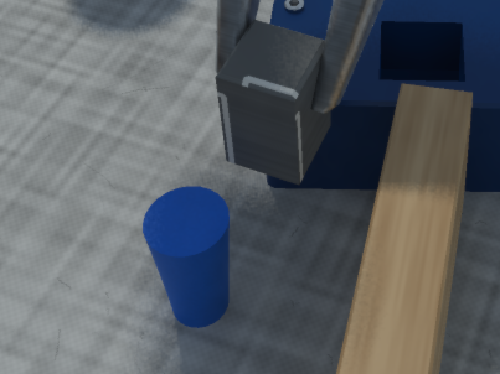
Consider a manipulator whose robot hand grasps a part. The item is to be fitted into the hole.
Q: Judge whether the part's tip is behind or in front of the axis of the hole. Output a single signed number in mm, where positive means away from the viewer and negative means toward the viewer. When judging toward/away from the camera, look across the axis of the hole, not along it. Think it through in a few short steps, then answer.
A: Tip at (279,145), hole at (422,50)
Gap along the axis ≈ 4.2 mm
Pushed straight in, it lands at (280,158)
Its miss has a component of 104.3 px toward the viewer
Scale that way ≈ 3.33 px/mm
Offset = 104.3 / 3.33 = 31.3 mm
Final answer: -31.3

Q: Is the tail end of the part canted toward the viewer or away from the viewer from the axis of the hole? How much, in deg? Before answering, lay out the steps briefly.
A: Tip at (279,145)
20 mm back along its center line: (275,82)
If it were straight, that would be at (274,77)
The difference has a component of 4.7 px toward the viewer
At about 3.73 px/mm, that's 4.7 / 3.73 = 1.3 mm
Its tail end leans asin(1.3 / 20) = 4° that way, so its tip points away from the viewer
Final answer: Toward, 4 deg

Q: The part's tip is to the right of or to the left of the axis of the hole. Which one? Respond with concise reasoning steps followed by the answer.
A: Tip at (279,145), hole at (422,50)
Gap along the axis ≈ 4.2 mm
Pushed straight in, it lands at (280,158)
Its miss has a component of 142.1 px to the left
Scale that way ≈ 4.5 px/mm
Offset = 142.1 / 4.5 = 31.6 mm
Final answer: Left

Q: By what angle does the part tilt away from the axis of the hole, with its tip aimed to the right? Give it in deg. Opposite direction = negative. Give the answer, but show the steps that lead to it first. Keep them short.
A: Tip at (279,145)
20 mm back along its center line: (275,82)
If it were straight, that would be at (274,77)
The difference has a component of 1.2 px to the right
At about 5.17 px/mm, that's 1.2 / 5.17 = 0.2 mm
Its tail end leans asin(0.2 / 20) = 1° that way, so its tip points to the left
Final answer: -1

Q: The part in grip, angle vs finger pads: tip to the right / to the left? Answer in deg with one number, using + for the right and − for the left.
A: 0

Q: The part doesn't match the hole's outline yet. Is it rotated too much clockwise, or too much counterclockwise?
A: It's rotated too much clockwise.

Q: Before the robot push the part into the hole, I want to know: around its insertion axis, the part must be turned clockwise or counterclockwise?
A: Counterclockwise
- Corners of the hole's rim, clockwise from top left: (381,21), (462,22), (465,81), (378,79)
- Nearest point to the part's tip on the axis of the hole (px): (422,37)
